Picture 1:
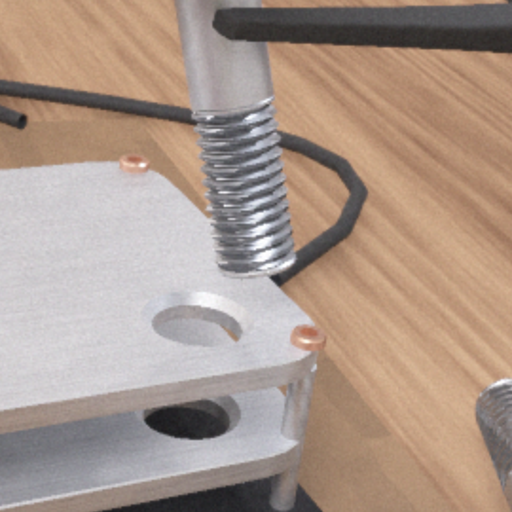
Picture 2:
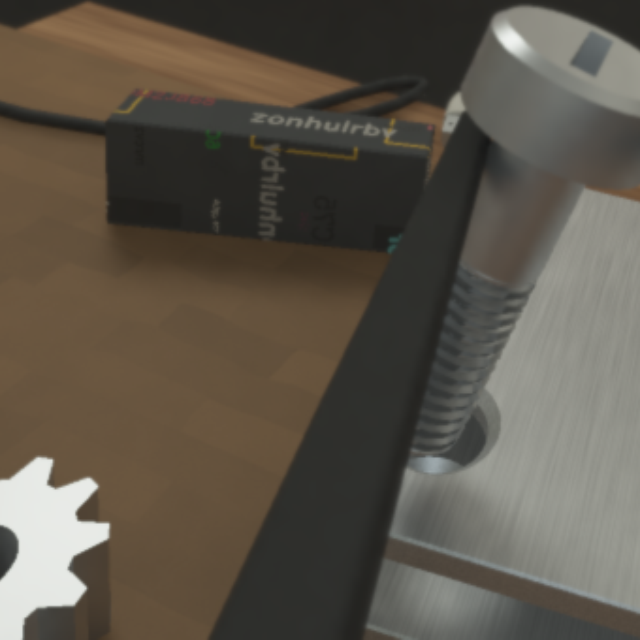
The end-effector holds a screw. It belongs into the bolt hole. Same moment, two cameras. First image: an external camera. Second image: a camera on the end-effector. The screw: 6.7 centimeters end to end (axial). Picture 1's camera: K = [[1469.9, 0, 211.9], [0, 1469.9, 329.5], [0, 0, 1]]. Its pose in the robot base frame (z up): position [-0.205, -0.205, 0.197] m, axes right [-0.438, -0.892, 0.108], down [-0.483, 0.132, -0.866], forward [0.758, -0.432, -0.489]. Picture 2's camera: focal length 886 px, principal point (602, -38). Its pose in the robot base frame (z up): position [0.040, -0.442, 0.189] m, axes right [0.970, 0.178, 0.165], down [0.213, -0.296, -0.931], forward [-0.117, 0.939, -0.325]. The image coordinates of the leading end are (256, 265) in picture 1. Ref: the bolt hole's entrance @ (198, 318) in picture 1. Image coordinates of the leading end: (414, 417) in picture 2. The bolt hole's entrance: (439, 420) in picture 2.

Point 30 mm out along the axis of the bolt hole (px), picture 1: (215, 174)
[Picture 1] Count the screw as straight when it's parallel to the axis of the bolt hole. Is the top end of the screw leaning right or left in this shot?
Left.
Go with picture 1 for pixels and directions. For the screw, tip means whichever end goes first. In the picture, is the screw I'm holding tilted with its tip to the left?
No
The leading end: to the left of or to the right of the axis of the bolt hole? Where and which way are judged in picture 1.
Right
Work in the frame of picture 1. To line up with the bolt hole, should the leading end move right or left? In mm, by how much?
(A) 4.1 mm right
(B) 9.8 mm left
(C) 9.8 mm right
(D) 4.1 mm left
B
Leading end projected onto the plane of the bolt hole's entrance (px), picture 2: (407, 467)
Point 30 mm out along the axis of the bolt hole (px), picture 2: (458, 279)
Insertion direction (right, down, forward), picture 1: [-0.11, 0.87, 0.49]
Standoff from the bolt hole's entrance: 10.7 mm
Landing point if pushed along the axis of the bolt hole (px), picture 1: (249, 314)
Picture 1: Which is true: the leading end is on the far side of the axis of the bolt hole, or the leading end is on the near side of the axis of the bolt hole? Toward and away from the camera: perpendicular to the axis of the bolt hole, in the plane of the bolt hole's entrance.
Far side
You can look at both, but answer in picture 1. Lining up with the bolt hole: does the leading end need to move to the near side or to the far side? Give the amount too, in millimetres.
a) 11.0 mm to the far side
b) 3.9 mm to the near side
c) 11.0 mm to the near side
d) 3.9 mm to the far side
b
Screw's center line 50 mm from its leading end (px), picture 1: (218, 3)
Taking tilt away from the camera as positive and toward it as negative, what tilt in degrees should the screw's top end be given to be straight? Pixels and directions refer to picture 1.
-7.8°
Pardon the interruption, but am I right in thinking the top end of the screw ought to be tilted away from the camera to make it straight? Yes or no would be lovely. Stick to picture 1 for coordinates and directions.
No
